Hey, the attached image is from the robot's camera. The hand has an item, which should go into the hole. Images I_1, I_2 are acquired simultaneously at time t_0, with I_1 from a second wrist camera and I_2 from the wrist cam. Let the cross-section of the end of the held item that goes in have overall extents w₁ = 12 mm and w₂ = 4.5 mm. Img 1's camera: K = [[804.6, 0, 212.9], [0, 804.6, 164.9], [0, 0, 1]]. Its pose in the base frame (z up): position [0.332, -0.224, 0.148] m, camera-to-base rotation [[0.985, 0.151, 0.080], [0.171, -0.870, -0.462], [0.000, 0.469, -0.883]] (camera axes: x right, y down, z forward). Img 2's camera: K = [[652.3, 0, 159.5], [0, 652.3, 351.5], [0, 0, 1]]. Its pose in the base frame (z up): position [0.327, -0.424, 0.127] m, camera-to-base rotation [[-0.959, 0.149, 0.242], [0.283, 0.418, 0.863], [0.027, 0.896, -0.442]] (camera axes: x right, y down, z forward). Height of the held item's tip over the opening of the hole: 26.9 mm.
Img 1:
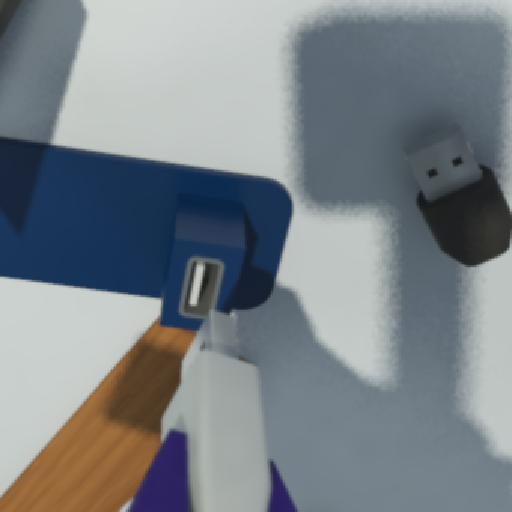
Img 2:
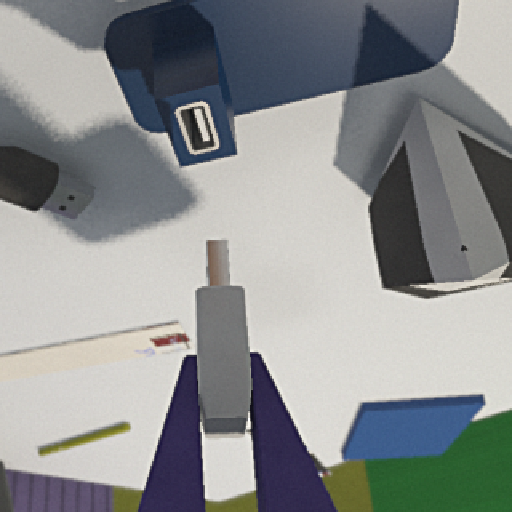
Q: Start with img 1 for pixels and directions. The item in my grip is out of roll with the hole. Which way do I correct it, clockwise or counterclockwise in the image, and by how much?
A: Counterclockwise, by 14°.
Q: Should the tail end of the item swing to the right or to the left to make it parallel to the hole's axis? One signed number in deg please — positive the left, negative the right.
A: +1
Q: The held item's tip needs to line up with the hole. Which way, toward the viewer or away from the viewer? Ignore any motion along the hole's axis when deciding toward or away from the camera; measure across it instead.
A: Away
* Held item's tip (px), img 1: (208, 339)
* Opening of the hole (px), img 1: (201, 288)
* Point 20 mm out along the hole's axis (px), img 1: (199, 357)
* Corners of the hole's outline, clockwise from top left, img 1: (193, 260), (220, 263), (208, 315), (182, 312)
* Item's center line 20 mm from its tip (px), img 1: (210, 434)
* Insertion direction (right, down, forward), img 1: [0.00, -0.47, 0.88]
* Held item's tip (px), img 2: (216, 255)
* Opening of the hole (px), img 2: (198, 129)
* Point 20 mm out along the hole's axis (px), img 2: (203, 201)
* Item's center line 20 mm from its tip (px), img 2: (220, 338)
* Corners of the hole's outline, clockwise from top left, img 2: (179, 110), (203, 104), (216, 146), (193, 151)
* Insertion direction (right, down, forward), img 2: [-0.03, -0.90, 0.44]
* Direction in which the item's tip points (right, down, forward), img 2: [-0.01, -0.90, 0.43]
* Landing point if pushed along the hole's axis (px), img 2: (208, 159)
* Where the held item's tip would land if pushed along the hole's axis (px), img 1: (209, 246)
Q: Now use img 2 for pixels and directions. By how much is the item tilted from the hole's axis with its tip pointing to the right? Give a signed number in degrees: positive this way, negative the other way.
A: +1
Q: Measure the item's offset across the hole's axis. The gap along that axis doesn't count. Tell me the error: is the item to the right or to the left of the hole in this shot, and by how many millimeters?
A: To the right, 1.8 millimeters
